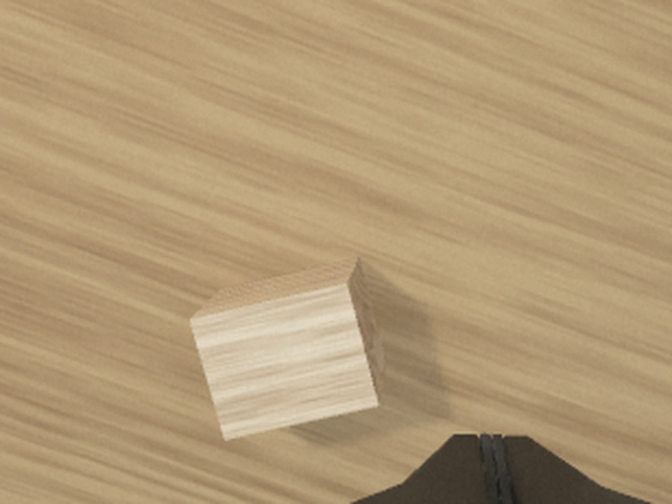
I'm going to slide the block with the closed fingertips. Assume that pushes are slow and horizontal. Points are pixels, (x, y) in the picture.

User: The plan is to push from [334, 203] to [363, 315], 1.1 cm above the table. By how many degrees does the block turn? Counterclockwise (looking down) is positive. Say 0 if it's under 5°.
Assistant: -39
